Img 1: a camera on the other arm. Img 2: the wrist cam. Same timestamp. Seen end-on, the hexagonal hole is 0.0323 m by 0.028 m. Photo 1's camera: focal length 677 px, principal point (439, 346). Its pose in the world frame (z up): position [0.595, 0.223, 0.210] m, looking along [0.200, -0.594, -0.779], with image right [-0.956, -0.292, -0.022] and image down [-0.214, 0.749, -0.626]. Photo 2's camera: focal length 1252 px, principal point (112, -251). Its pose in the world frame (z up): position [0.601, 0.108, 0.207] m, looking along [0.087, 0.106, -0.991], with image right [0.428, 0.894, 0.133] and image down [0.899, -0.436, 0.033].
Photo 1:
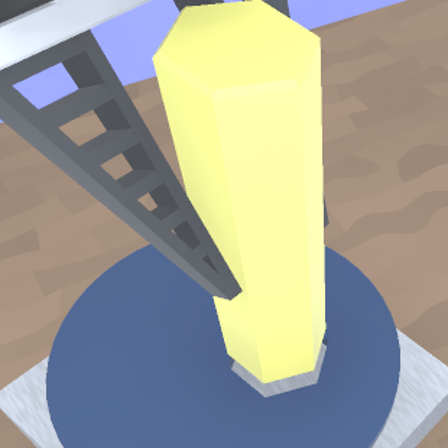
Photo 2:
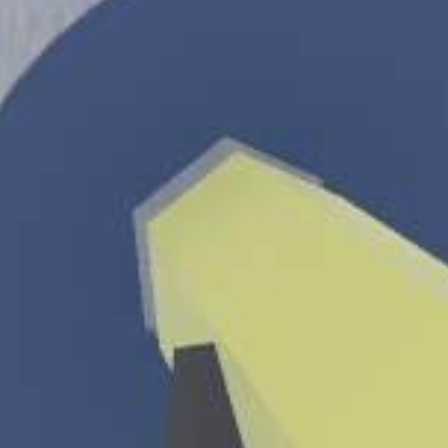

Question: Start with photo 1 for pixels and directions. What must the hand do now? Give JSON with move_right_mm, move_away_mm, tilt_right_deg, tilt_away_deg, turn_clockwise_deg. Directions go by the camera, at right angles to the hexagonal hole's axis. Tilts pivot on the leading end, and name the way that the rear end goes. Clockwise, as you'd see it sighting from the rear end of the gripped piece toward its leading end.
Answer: {"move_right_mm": 0.0, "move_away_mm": 0.0, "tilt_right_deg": 0, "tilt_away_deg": 0, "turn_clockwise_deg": 0}
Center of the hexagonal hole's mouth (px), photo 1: (279, 353)
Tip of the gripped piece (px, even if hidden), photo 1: (278, 343)
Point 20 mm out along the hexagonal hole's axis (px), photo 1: (274, 318)
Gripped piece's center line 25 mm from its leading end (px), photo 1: (271, 296)
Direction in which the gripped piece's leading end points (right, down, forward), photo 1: [-0.13, 0.52, 0.84]
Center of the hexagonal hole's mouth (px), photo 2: (240, 257)
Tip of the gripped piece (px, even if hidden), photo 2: (249, 268)
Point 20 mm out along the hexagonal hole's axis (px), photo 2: (275, 296)
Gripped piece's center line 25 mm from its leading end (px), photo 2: (298, 323)
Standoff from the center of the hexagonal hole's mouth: 6.0 mm
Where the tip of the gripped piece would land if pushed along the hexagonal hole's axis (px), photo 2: (240, 257)
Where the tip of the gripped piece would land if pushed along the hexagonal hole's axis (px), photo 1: (279, 353)
